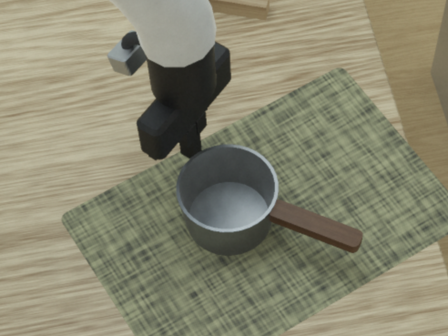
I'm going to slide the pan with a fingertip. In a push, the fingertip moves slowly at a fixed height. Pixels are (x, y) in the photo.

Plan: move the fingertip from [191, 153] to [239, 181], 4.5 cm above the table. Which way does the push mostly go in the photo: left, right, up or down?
right

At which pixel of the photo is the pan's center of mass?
[233, 207]

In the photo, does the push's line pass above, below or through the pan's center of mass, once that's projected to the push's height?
Above it

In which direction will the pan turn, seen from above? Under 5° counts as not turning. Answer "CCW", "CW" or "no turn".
CW
